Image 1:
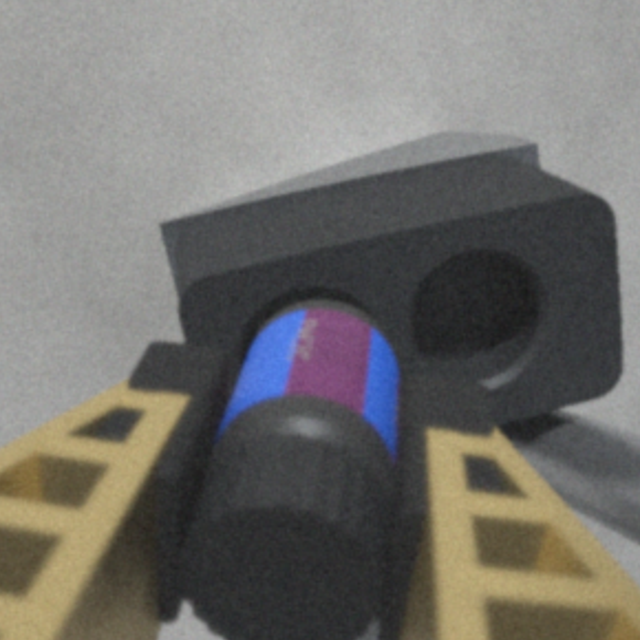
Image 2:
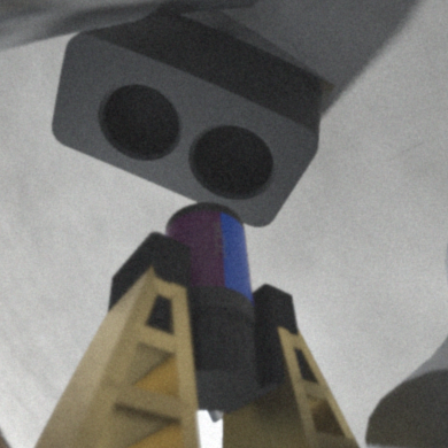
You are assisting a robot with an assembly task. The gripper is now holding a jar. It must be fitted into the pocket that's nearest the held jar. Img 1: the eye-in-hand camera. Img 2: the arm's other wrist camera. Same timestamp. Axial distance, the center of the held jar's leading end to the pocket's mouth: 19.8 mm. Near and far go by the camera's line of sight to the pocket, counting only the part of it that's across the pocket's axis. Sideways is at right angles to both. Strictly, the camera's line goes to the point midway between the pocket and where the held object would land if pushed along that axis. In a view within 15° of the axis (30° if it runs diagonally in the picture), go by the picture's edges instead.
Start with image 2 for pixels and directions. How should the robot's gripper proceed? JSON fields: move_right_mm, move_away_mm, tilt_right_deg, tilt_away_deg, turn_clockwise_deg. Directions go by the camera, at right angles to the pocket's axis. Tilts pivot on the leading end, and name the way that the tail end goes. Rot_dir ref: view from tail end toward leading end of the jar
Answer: {"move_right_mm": 1.0, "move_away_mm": -8.0, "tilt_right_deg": -15, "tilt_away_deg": 0, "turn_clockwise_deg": 0}
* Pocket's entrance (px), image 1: [311, 362]
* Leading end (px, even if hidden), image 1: [325, 363]
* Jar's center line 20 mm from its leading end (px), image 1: [309, 440]
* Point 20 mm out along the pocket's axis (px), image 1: [333, 415]
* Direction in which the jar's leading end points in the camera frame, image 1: [0.10, -0.50, 0.86]
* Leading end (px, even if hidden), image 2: [204, 226]
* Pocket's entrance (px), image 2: [232, 163]
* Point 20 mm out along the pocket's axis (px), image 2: [216, 206]
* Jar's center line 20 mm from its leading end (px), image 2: [206, 288]
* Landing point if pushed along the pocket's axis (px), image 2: [220, 183]
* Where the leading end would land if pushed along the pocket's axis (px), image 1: [303, 315]
